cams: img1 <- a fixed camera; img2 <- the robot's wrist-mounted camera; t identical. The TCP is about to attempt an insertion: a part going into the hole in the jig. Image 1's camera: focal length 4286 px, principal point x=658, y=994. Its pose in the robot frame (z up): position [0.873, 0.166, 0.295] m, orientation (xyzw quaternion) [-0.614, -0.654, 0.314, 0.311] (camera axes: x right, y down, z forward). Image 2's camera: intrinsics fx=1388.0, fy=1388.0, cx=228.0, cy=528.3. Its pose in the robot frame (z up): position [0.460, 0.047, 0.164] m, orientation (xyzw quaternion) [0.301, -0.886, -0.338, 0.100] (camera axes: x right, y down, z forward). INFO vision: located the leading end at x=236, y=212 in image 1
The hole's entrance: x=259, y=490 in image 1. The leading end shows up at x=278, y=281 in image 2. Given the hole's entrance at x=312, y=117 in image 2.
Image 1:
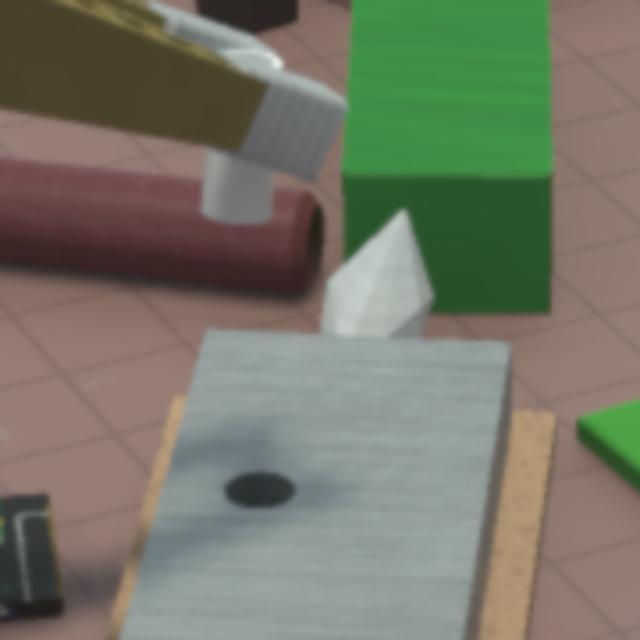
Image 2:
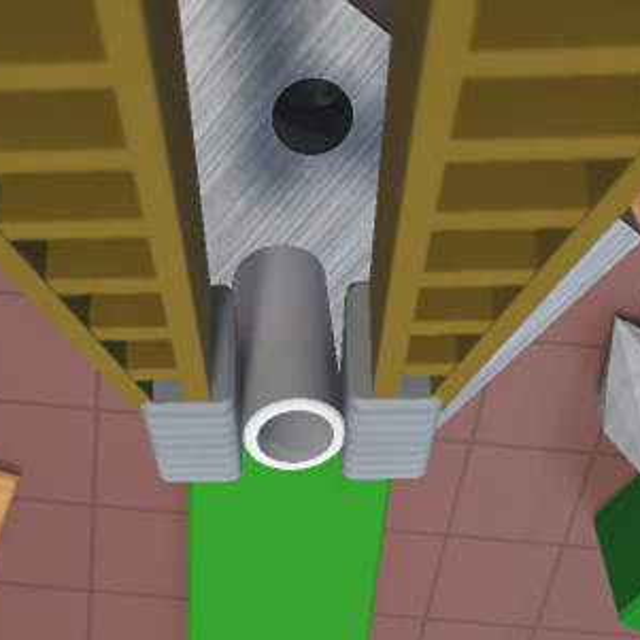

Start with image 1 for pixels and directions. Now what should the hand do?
Tilt the part's back end 7° left and 8° toward the camera, pivoting on its leading end. Move the part 1 mm right and 5 mm away from the camera. Then guide it straight in.
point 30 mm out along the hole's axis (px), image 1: x=250, y=274
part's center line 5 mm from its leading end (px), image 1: x=239, y=172
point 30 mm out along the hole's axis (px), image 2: x=318, y=255
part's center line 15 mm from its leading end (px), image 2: x=292, y=405
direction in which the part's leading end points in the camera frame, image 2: [-0.05, -0.78, 0.63]
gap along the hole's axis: 41 mm
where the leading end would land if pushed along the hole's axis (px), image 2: x=278, y=85
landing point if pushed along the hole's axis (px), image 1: x=249, y=512

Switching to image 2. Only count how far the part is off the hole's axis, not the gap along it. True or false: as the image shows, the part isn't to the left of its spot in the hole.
False

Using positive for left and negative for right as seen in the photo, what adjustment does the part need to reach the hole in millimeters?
-4 mm
